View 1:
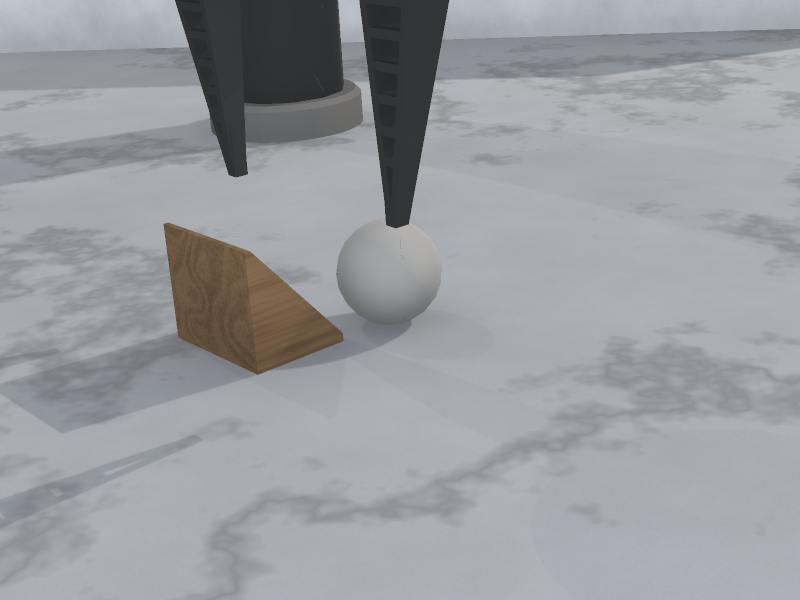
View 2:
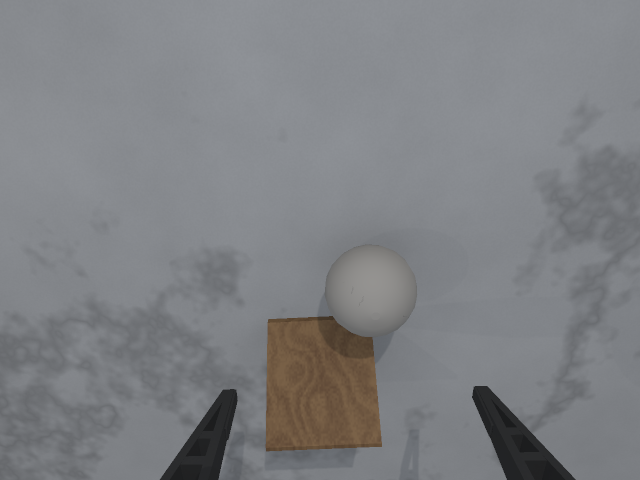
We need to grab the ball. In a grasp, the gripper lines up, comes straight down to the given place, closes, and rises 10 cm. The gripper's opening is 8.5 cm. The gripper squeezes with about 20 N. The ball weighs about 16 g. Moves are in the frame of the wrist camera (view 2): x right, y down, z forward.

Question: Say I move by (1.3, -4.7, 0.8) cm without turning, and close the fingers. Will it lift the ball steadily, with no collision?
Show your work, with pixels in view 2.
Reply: Open fingertips: (274, 262) and (499, 258)
Their height above the table: 2.3 cm
Way in: clear.
The fingers overlap it by 0.8 cm from their tips.
They only catch its edge, so the first finger pushes it aside.
Answer: No.
